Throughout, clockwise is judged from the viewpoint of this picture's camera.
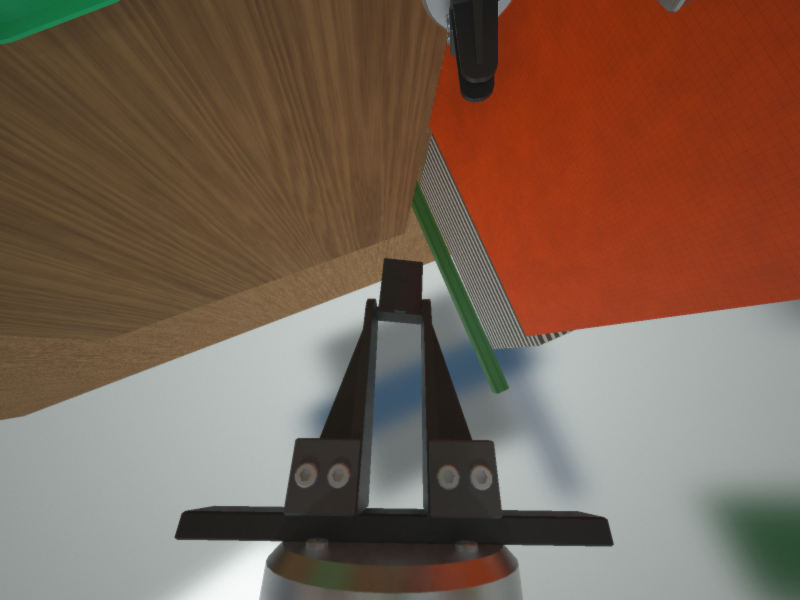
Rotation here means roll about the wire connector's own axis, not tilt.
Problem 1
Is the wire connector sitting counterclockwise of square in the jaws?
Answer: no
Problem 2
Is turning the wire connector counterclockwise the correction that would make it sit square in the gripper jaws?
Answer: yes
